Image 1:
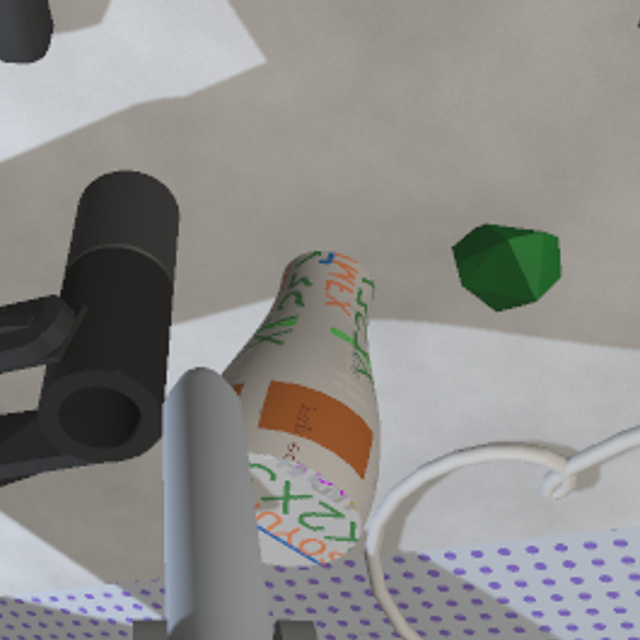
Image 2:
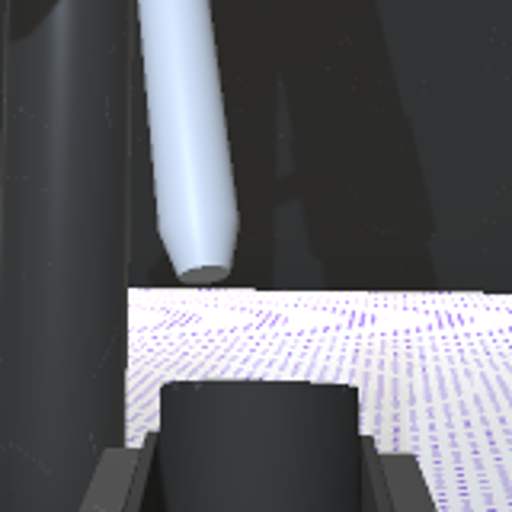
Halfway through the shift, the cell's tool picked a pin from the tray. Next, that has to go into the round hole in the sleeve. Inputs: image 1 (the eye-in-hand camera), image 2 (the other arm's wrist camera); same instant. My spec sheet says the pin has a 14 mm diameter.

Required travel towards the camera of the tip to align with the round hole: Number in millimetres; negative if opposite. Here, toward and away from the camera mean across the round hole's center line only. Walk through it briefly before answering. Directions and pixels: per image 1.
Image 1: tip at (200, 388), round hole at (100, 418)
Image 2: tip at (204, 274), round hole at (259, 386)
Let g be the gap along the axis, d the offset away from image 1's camera, and s the offset to the right in image 1
s ≈ 18.9 mm
In image 1 it looks -7.9 mm out along the axis: 0.69 g + 0.72 d - 0.04 s = -7.9
In image 2 it looks 17.6 mm out along the axis: 1.0 g + 0.04 d - 0.04 s = 17.6
Solving: g = 19.5 mm, d = -28.6 mm
Final answer: -28.6

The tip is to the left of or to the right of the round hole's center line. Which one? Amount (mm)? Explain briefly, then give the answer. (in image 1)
Tip at (200, 388), round hole at (100, 418)
Gap along the axis ≈ 19.4 mm
Pushed straight in, it lands at (203, 322)
Its miss has a component of 93.7 px to the right
Scale that way ≈ 4.96 px/mm
Offset = 93.7 / 4.96 = 18.9 mm
Final answer: 18.9 mm right

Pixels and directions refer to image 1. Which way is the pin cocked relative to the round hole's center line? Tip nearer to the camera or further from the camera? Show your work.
If it were straight, the pin would be seen about 42° from end-on
It's seen about 29° from end-on
Its rear end leans 42 - 29 = 13° nearer to the camera, so its tip points further from the camera
Final answer: further

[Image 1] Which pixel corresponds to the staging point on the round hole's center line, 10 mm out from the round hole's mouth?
(95, 451)

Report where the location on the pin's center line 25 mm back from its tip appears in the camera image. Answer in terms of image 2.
(189, 141)

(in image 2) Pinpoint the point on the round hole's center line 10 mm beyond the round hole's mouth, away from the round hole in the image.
(259, 308)

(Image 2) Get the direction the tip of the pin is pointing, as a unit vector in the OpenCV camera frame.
[0.12, 0.83, -0.55]

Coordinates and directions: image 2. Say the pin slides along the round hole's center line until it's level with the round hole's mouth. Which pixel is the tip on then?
(201, 396)
